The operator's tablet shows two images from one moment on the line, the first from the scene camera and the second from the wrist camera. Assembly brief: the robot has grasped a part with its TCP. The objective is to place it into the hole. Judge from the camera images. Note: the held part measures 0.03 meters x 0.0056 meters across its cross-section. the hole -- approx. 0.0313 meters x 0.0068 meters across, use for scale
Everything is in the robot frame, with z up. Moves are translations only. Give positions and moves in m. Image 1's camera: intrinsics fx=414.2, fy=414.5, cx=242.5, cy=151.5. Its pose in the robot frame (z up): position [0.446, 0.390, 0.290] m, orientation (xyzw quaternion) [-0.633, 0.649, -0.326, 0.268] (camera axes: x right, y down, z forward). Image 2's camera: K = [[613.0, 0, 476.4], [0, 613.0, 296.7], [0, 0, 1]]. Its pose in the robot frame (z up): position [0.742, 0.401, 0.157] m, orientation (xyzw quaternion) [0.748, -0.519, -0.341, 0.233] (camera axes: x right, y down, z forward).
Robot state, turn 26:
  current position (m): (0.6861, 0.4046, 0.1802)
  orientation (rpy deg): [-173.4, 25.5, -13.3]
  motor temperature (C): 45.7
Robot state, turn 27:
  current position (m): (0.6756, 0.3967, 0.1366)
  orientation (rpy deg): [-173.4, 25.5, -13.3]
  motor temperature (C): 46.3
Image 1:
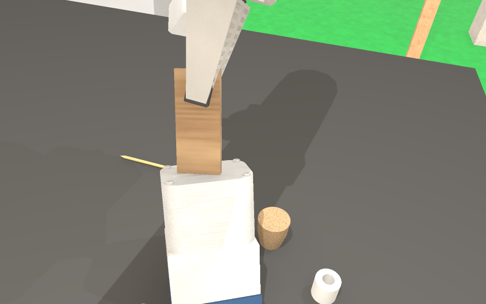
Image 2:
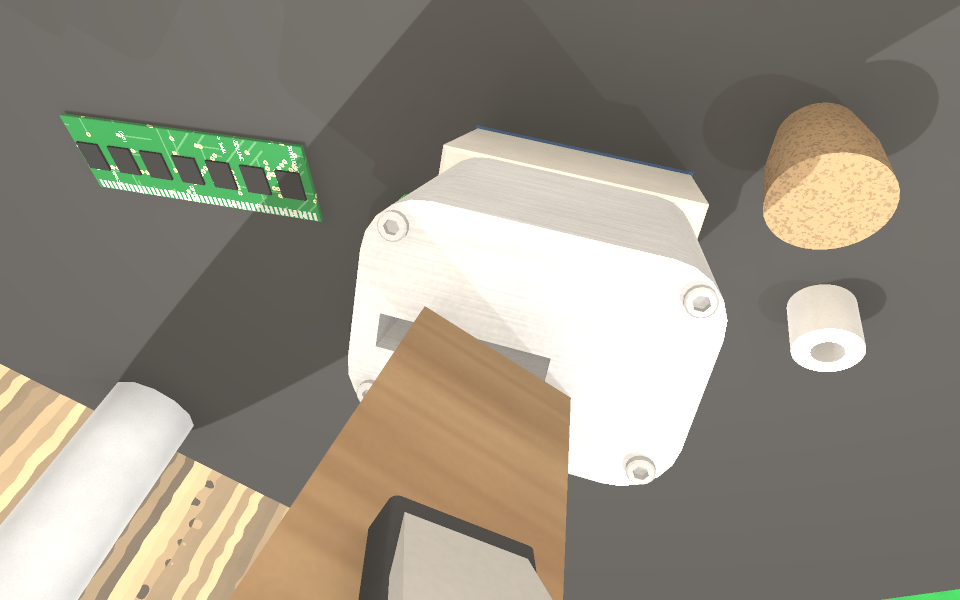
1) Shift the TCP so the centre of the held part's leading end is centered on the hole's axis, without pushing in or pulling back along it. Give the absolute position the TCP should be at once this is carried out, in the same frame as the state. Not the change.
(0.6748, 0.4023, 0.1365)

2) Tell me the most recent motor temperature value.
46.3 C

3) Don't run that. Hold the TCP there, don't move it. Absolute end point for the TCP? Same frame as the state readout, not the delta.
(0.6756, 0.3967, 0.1366)

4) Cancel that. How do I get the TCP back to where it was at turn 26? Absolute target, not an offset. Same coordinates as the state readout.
(0.6861, 0.4046, 0.1802)
